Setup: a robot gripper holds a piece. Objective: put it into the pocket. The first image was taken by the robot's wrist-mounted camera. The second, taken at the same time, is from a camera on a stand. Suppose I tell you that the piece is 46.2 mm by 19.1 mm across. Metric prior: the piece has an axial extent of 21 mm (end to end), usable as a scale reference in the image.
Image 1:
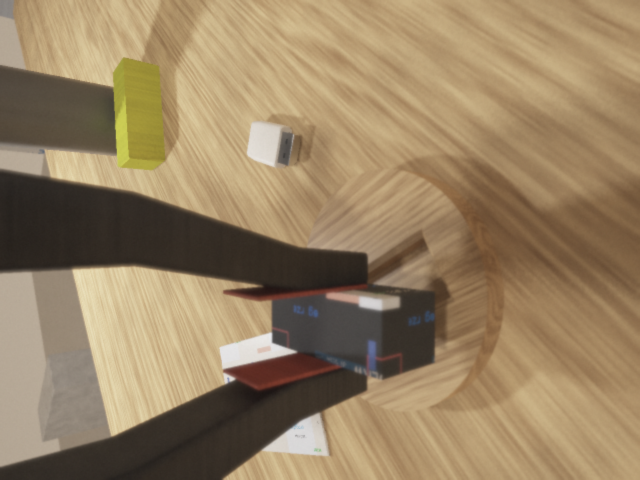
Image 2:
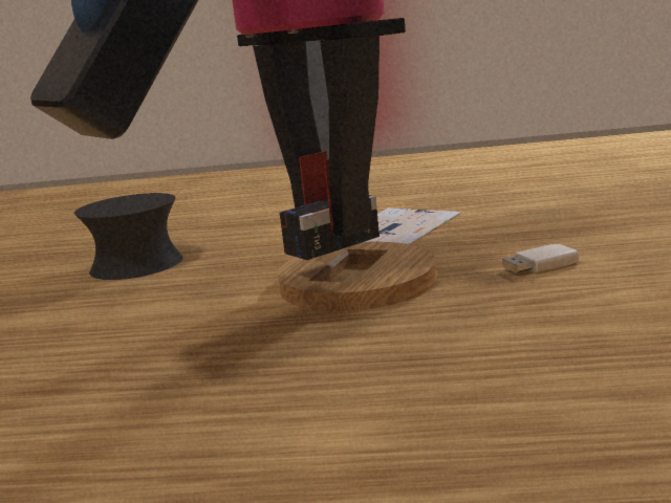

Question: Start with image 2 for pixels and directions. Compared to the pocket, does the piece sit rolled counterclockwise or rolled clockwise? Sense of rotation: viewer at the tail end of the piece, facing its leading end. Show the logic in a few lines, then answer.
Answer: Across its leading end, its midline runs from (295, 257) to (367, 234)
Matched to the pocket, that would run from (313, 259) to (349, 232)
So it's rolled about 29° clockwise
Answer: Clockwise

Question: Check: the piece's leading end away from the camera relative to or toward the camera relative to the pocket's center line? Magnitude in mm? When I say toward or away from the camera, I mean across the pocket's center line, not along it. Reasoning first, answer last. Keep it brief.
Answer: Image 2: leading end at (332, 245), pocket at (349, 264)
Image 1: leading end at (371, 314), pocket at (380, 296)
Let g be the gap along the axis, d the offset away from image 2's camera, and s the offset to the right in image 2
s ≈ -7.5 mm
In image 2 it looks 10.7 mm out along the axis: 0.95 g + 0.3 d = 10.7
In image 1 it looks 5.1 mm across the axis (down is positive): 0.65 d - 0.76 s = 5.1
Solving: g = 11.6 mm, d = -0.9 mm
Answer: Toward, 0.9 mm
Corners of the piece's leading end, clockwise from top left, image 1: (322, 278), (435, 291), (435, 362), (322, 333)
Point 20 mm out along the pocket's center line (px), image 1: (337, 302)
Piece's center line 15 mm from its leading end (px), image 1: (335, 321)
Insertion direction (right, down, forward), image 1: [0.76, 0.00, 0.65]
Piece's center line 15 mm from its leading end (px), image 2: (329, 216)
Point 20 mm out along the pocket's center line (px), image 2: (346, 227)
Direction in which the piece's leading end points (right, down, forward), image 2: [0.10, 0.95, 0.29]
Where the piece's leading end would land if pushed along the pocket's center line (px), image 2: (335, 266)
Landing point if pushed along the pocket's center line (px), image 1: (396, 310)

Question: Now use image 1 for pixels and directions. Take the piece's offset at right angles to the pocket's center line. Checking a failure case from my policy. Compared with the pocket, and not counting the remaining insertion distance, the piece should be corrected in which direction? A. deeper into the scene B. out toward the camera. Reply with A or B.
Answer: A
